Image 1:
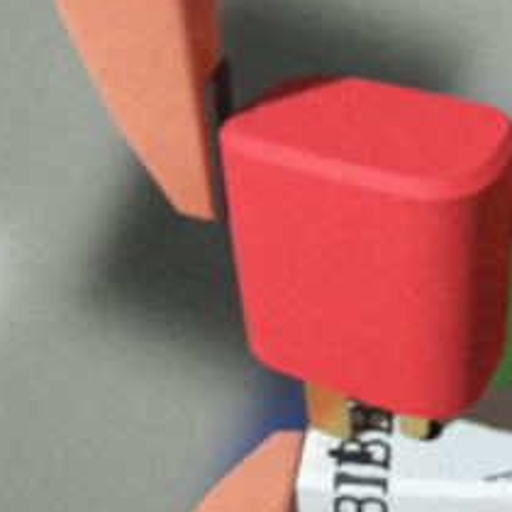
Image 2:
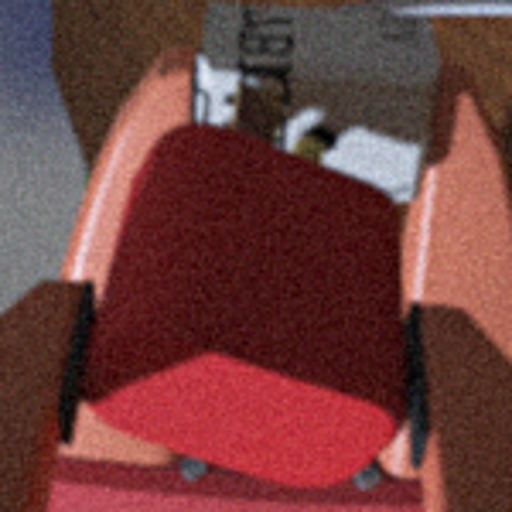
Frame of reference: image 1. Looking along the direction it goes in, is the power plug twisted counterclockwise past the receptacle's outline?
No.

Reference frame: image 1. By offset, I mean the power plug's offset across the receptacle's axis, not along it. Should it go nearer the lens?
Yes

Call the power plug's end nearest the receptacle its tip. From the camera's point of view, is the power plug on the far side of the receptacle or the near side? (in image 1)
The far side

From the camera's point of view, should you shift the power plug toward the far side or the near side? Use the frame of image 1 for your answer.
The near side

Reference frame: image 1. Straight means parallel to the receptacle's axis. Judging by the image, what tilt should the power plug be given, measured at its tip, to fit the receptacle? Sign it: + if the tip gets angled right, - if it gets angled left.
-2°

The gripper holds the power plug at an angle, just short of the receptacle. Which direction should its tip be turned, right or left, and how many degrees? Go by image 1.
Left, 2 degrees

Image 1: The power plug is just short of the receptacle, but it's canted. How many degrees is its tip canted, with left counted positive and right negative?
-2°

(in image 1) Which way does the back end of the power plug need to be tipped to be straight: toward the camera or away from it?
The back end needs to be tipped away from the camera.

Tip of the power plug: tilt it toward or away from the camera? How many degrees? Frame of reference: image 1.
Toward, 4°

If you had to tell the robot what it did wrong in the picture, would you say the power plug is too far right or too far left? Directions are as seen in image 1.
I'd say it's too far left.

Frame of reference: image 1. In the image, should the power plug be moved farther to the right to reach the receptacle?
Yes
